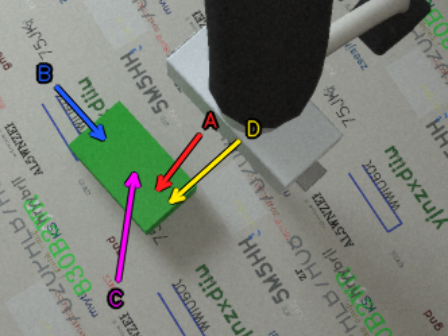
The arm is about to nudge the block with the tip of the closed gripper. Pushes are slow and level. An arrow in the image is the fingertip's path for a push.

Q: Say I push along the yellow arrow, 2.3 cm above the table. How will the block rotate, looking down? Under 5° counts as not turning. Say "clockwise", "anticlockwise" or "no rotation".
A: clockwise
